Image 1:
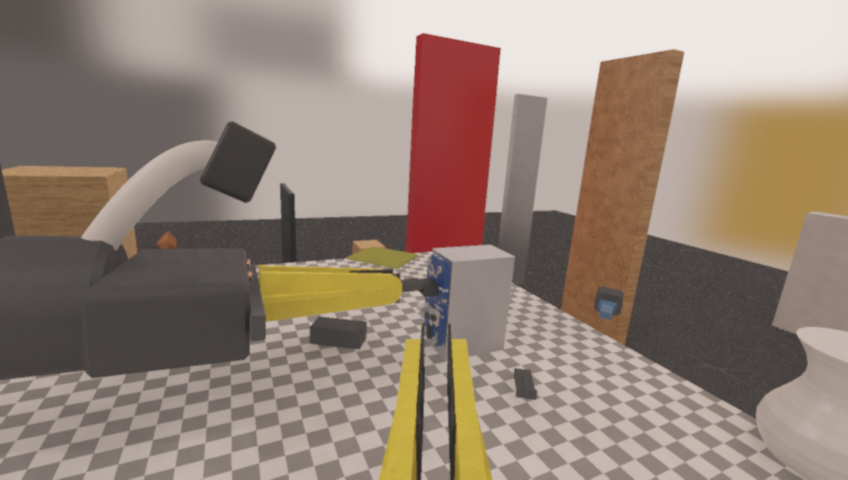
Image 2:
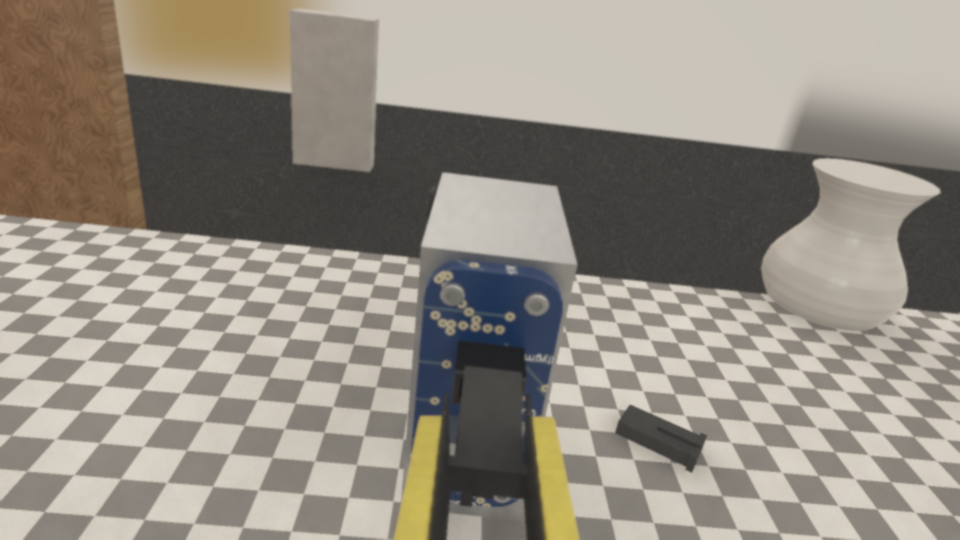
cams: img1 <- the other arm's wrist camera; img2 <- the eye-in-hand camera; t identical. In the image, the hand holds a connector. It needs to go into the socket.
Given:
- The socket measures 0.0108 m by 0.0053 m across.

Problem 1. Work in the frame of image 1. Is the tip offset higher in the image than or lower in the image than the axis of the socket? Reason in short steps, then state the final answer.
Tip at [420, 283], socket at [420, 287]
Gap along the axis ≈ 0.4 mm
Pushed straight in, it lands at [420, 283]
Its miss has a component of 4.8 px toward the top of the picture
Scale that way ≈ 1.53 px/mm
Offset = 4.8 / 1.53 = 3.1 mm
Answer: higher
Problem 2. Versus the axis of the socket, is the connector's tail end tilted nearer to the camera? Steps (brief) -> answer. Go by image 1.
If it were straight, the connector would be seen about 68° from end-on
It's seen about 70° from end-on
Its tail end leans 70 - 68 = 2° further from the camera, so its tip points nearer to the camera
Answer: no
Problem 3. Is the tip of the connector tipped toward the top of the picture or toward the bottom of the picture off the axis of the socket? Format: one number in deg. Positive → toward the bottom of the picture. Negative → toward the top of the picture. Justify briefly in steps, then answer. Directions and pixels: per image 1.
Tip at [420, 283]
10 mm back along its center line: [406, 285]
If it were straight, that would be at [406, 284]
The difference has a component of 0.9 px toward the bottom of the picture
At about 1.56 px/mm, that's 0.9 / 1.56 = 0.6 mm
Its tail end leans asin(0.6 / 10) = 3° that way, so its tip points toward the top of the picture
Answer: -3
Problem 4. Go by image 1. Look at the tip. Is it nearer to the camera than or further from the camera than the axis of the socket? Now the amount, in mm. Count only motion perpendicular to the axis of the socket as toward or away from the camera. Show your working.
Image 1: tip at [420, 283], socket at [420, 287]
Image 2: tip at [492, 378], socket at [488, 392]
Let g be the gap along the axis, d the offset away from image 1's camera, and s the offset downward in image 1
s ≈ -3.2 mm
In image 1 it looks -0.3 mm out along the axis: 0.93 g + 0.38 d = -0.3
In image 2 it looks 0.7 mm across the axis (right is positive): -0.95 d + 0.3 s = 0.7
Solving: g = 0.4 mm, d = -1.7 mm
Answer: nearer, 1.7 mm
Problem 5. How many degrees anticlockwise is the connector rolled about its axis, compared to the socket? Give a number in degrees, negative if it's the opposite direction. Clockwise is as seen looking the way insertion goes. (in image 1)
0
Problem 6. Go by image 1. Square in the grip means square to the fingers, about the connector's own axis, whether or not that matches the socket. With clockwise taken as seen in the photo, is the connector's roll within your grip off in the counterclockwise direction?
No
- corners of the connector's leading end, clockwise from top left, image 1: [417, 276], [423, 282], [423, 289], [417, 283]
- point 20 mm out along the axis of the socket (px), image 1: [391, 291]
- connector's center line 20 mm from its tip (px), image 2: [487, 463]
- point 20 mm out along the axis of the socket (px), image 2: [485, 471]
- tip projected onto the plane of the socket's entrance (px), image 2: [492, 377]
